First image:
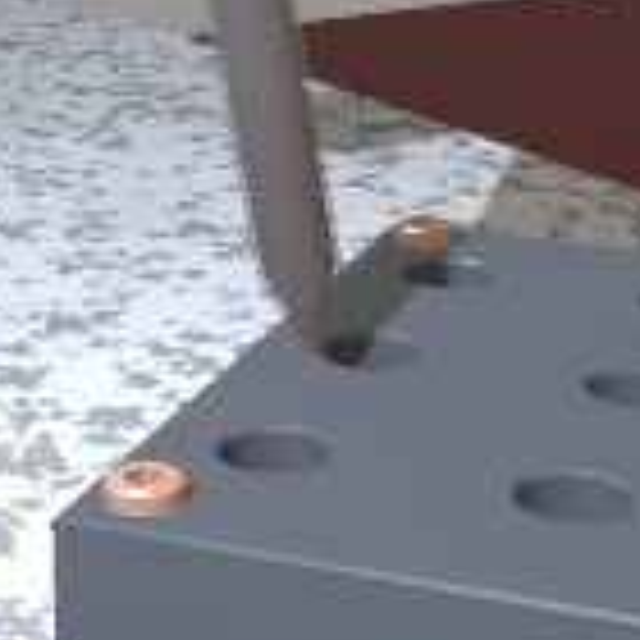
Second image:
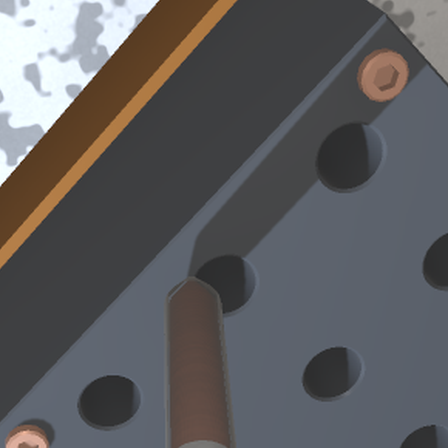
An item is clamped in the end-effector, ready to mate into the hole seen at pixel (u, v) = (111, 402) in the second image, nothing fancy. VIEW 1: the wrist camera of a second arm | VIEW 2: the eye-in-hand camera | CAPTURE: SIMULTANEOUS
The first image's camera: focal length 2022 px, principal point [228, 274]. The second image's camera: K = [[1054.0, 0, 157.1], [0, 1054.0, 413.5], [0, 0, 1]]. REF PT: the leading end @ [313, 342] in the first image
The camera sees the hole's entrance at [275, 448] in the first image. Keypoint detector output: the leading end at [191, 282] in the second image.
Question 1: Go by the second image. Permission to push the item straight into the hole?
Not yet. Swing the item's tail end 10° right and 3° to the far side, pivoting on its leading end. Shift the item 0.017 m left and 0.016 m to the far side. Then slide it straight in.
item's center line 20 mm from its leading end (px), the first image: [276, 144]
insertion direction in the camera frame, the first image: [0.00, 0.95, 0.31]
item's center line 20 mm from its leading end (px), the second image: [195, 353]
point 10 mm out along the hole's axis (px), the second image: [121, 440]
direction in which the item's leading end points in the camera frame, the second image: [0.00, -0.56, 0.83]
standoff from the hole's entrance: 0.001 m
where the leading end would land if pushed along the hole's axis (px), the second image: [189, 279]
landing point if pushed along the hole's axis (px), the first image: [313, 351]
